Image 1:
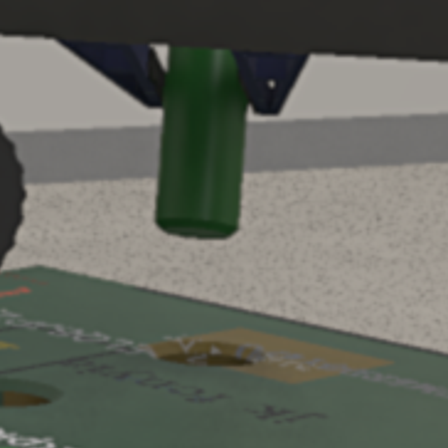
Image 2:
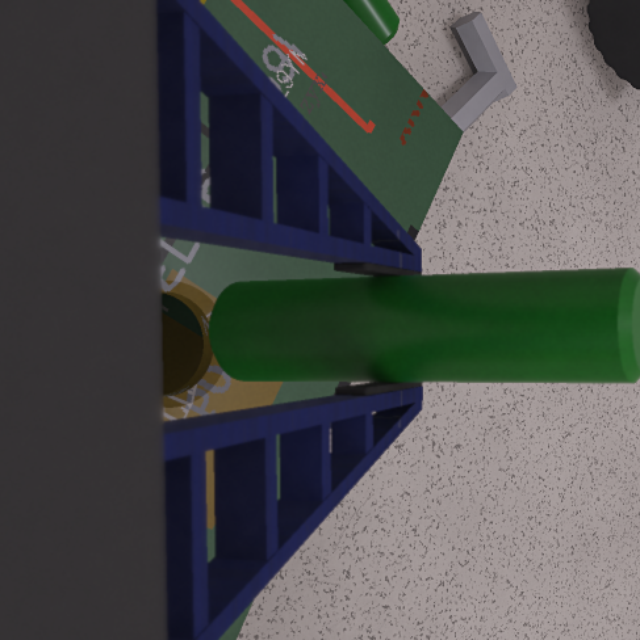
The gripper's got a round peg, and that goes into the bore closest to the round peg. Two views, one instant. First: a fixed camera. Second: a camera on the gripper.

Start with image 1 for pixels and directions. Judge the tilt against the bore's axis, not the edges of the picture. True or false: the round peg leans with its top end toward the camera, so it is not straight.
False

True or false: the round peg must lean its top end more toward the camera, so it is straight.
True

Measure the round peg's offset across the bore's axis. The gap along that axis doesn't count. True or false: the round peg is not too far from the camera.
True

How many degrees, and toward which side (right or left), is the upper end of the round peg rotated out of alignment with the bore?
3° to the right

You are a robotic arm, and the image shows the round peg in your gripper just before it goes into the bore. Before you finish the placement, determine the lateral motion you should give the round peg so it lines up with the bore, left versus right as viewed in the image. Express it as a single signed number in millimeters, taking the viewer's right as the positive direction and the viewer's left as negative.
+2.4 mm

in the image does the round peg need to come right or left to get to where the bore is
right

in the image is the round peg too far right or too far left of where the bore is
too far left
